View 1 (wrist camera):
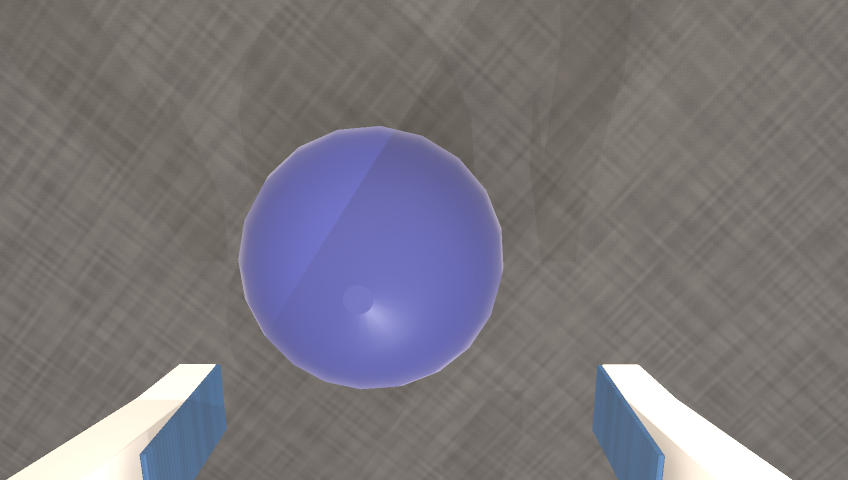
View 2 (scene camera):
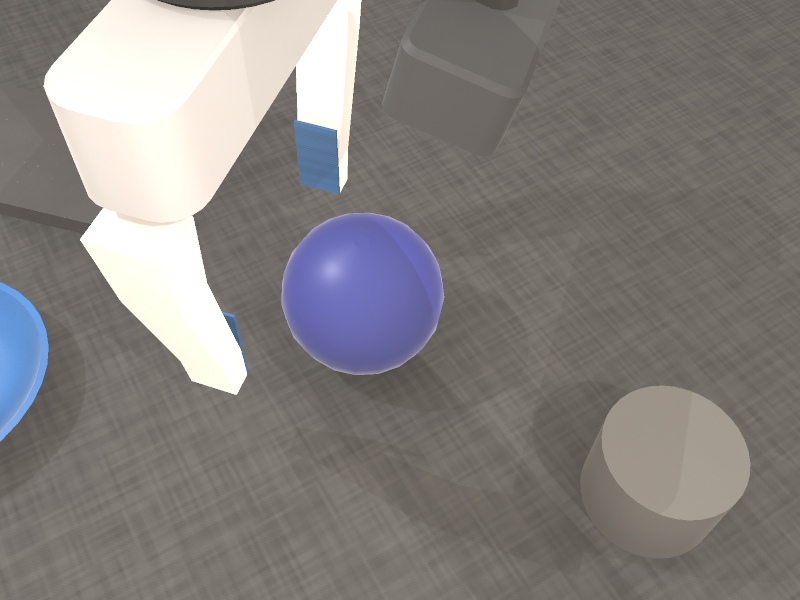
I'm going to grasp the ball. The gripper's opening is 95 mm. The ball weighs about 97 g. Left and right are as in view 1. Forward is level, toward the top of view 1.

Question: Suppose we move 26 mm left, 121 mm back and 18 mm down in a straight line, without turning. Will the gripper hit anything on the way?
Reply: No
